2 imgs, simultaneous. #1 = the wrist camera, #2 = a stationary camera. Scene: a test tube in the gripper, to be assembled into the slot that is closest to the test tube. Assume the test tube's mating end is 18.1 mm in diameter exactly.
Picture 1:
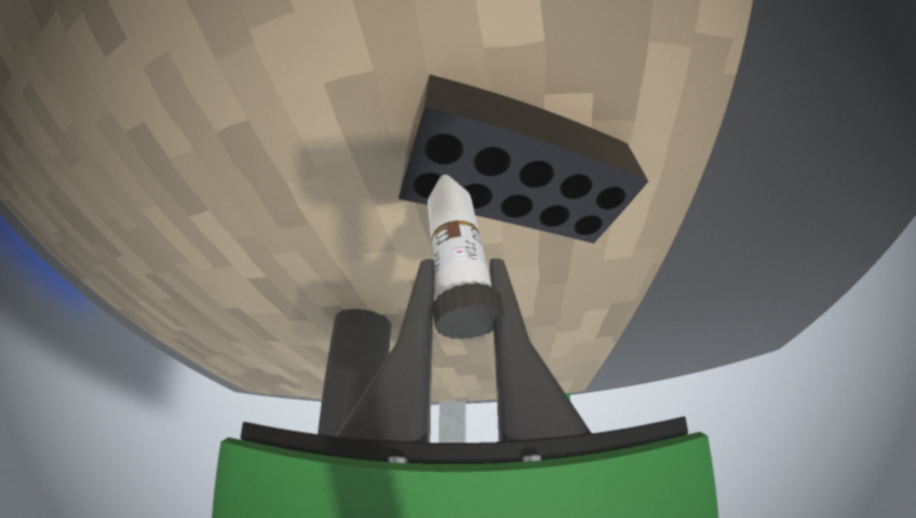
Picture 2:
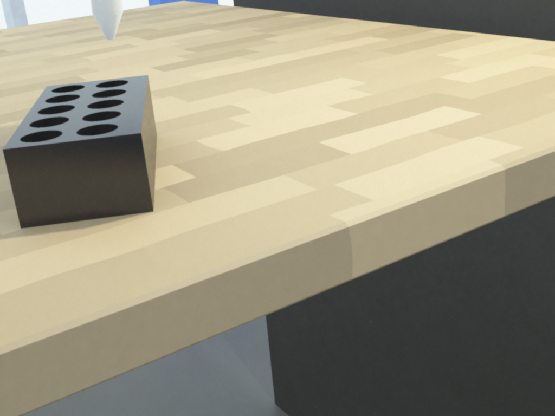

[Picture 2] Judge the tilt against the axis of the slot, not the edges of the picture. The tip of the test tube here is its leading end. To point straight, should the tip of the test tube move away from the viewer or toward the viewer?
toward
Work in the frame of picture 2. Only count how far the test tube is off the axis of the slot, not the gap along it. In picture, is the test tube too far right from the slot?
Yes
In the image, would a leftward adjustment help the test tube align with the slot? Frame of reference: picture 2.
Yes
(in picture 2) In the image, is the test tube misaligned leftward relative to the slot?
No
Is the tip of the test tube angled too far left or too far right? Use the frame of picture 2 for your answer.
Too far left
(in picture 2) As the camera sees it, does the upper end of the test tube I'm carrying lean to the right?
Yes
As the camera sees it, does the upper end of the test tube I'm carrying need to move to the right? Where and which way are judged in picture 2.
No
